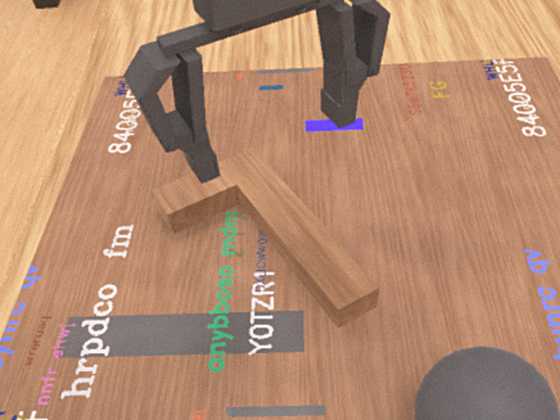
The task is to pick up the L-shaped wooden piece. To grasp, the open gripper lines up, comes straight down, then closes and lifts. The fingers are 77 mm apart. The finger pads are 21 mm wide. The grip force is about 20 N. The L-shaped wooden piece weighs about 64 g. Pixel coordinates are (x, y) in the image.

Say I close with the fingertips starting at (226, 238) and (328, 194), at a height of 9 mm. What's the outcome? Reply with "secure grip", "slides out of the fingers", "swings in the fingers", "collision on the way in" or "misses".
secure grip
